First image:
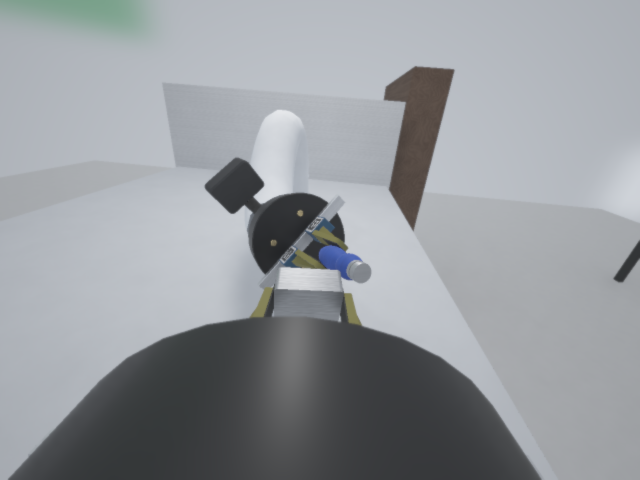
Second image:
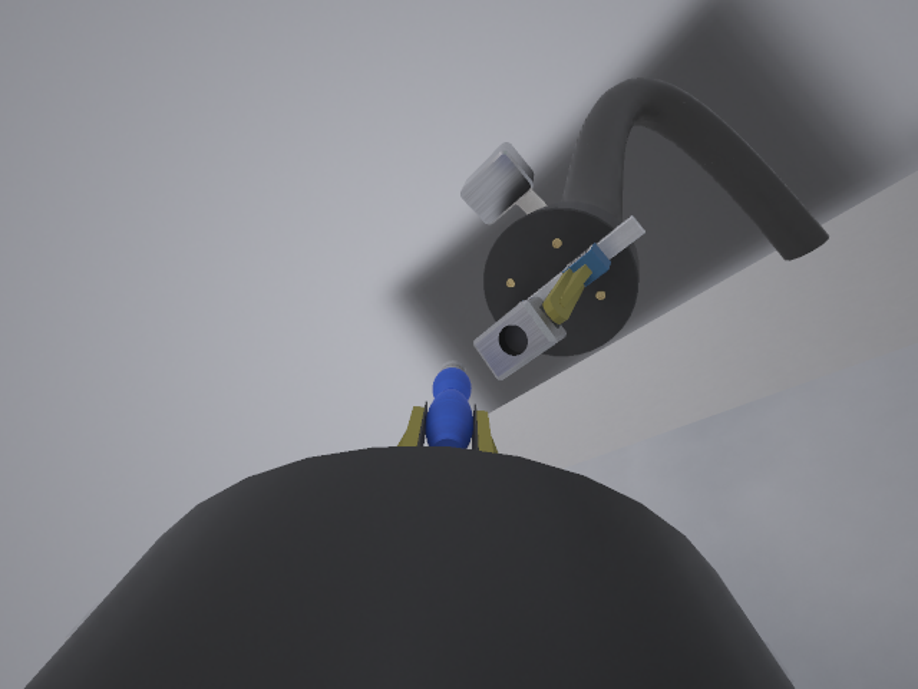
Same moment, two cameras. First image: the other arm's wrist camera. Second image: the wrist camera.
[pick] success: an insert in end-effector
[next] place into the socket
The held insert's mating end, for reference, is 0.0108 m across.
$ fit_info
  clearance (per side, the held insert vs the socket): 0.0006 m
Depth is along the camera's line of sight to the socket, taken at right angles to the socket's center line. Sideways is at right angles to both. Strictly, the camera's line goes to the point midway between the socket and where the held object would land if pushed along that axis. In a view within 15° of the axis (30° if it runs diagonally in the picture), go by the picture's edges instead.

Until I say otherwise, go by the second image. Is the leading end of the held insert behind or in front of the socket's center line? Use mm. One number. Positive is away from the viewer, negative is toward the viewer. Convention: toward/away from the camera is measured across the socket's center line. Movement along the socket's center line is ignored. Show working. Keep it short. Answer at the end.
The second image: leading end at (453, 372), socket at (512, 340)
The first image: leading end at (362, 273), socket at (304, 281)
Let g be the gap along the axis, d the offset away from the second image's camera, and s the offset downward in the second image
s ≈ 0.4 mm
In the second image it looks 27.5 mm out along the axis: 0.42 g + 0.91 d = 27.5
In the first image it looks 4.1 mm out along the axis: 0.67 g + 0.08 d - 0.74 s = 4.1
Solving: g = 3.1 mm, d = 28.8 mm
Final answer: 28.8
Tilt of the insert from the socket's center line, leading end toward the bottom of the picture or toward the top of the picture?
up
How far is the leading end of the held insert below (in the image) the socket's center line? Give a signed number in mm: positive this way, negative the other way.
0.4
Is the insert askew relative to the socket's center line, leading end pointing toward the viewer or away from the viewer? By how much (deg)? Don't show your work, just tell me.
22° away
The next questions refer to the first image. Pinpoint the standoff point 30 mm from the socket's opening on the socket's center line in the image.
(305, 246)
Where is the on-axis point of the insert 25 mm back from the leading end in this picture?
(341, 262)
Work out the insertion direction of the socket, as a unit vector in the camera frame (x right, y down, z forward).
[0.04, 0.55, -0.84]
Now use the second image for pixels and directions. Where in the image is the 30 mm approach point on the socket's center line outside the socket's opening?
(475, 359)
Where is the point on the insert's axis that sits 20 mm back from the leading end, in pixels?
(451, 396)
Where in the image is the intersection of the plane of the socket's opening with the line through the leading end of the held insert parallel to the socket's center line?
(457, 370)
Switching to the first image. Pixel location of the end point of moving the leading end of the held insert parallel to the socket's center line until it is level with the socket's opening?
(363, 277)
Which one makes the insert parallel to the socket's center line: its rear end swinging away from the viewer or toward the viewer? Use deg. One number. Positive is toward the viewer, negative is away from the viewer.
22
